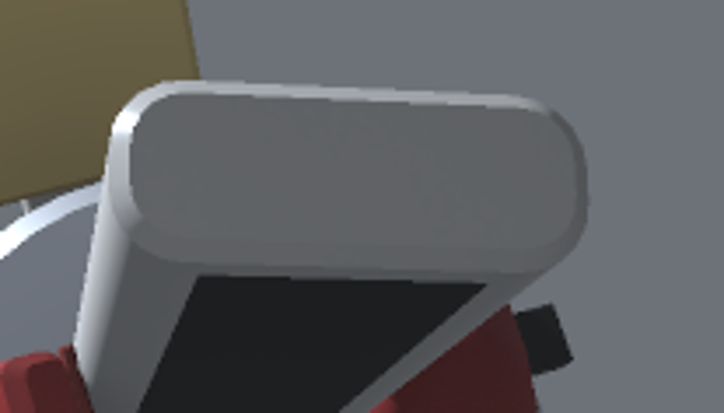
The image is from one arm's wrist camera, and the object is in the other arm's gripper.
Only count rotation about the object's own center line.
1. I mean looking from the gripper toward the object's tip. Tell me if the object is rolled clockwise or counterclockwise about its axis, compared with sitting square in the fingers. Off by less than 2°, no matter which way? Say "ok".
counterclockwise
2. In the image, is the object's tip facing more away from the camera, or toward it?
toward
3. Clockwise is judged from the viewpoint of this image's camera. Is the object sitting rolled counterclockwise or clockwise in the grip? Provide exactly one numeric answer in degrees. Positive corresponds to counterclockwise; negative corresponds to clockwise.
-17
